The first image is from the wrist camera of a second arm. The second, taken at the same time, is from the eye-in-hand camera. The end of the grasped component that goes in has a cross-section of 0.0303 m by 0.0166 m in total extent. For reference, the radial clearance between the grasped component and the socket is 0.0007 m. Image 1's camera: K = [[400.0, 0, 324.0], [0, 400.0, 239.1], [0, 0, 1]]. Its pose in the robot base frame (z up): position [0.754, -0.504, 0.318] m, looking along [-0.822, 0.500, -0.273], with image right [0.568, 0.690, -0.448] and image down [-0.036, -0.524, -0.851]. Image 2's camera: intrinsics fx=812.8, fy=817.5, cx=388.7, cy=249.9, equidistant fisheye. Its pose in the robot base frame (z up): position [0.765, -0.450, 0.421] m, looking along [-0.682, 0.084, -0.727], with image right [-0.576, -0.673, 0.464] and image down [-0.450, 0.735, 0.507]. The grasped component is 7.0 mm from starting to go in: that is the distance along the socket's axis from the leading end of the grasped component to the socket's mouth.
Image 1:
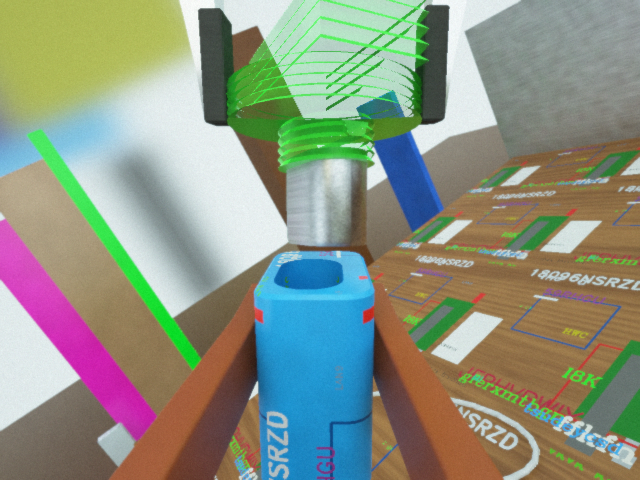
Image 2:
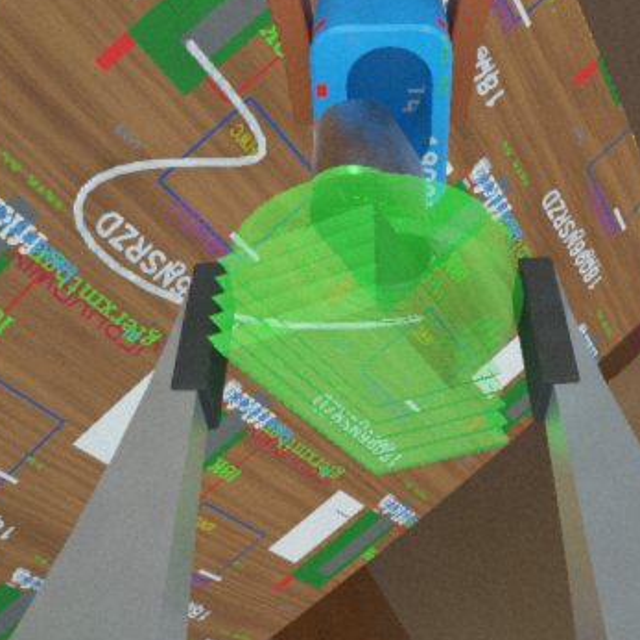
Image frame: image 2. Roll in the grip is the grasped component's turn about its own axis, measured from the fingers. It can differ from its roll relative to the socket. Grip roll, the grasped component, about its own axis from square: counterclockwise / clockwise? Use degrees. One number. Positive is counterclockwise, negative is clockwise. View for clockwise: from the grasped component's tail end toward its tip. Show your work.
Across its tip, its midline runs from [337, 161] to [404, 136]
Square in the fingers, that would run from [333, 149] to [408, 148]
So it's rolled about 26° counterclockwise
So: 26

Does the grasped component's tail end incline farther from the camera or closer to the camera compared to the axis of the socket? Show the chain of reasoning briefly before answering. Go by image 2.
Tip at [370, 149]
50 mm back along its center line: [374, 356]
If it were straight, that would be at [373, 330]
The difference has a component of 28.4 px farther from the camera
At about 3.95 px/mm, that's 28.4 / 3.95 = 7.2 mm
Its tail end leans asin(7.2 / 50) = 8° that way, so its tip points closer to the camera
So: farther

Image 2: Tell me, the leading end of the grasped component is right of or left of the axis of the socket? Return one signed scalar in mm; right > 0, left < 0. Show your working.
Tip at [370, 149], socket at [389, 112]
Gap along the axis ≈ 7.0 mm
Pushed straight in, it lands at [370, 130]
Its miss has a component of 19.7 px left
Scale that way ≈ 4.68 px/mm
Offset = 19.7 / 4.68 = 4.2 mm
So: -4.2

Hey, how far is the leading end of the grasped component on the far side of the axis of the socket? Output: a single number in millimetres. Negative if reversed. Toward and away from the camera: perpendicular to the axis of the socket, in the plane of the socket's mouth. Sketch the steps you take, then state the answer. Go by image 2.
Image 2: tip at [370, 149], socket at [389, 112]
Image 1: tip at [325, 243], socket at [310, 272]
Let g be the gap along the axis, d the offset away from image 2's camera, and s the offset to the right in image 2
s ≈ -4.2 mm
In image 2 it looks 7.4 mm out along the axis: 0.55 g + 0.84 d + 0.02 s = 7.4
In image 1 it looks 7.9 mm out along the axis: 0.97 g + 0.26 d + 0.01 s = 7.9
Solving: g = 7.0 mm, d = 4.3 mm
So: 4.3

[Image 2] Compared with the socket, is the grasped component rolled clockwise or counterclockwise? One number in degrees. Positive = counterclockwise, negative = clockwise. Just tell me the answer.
26

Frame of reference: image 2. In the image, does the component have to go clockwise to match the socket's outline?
Yes.
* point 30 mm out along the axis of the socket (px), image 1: [308, 160]
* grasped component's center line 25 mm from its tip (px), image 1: [324, 154]
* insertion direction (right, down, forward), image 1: [0.01, 0.98, 0.18]
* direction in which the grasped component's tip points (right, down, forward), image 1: [0.01, 1.00, 0.04]
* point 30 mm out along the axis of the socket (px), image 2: [394, 202]
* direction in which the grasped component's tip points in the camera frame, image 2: [-0.03, -0.78, 0.63]
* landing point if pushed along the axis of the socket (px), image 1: [325, 267]
